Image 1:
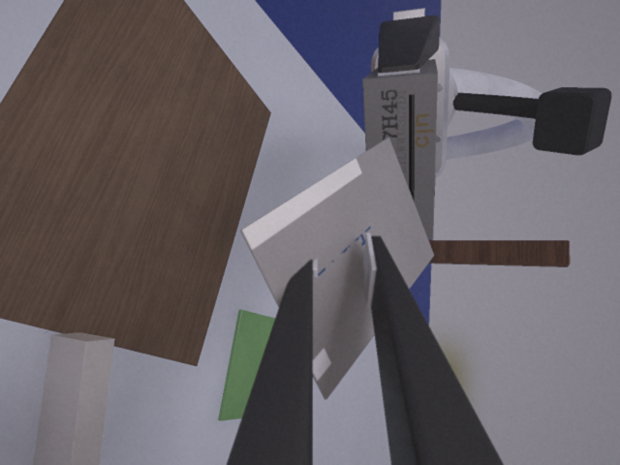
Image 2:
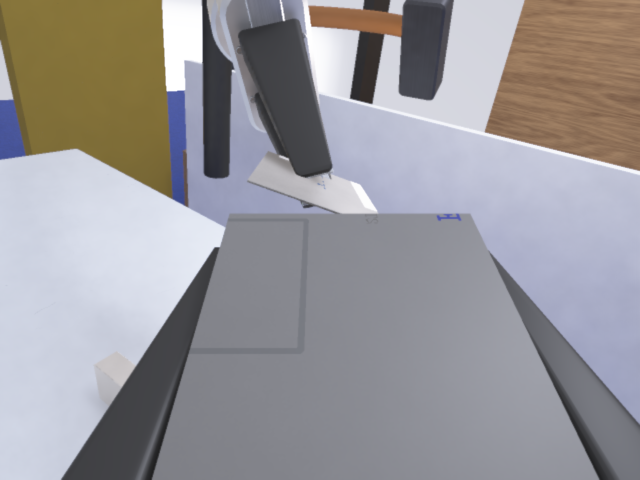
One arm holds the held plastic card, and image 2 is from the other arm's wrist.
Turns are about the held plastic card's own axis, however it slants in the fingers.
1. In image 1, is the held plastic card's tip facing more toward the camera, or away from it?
Away
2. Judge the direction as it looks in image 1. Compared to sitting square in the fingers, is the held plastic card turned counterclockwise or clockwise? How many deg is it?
Counterclockwise, 29°
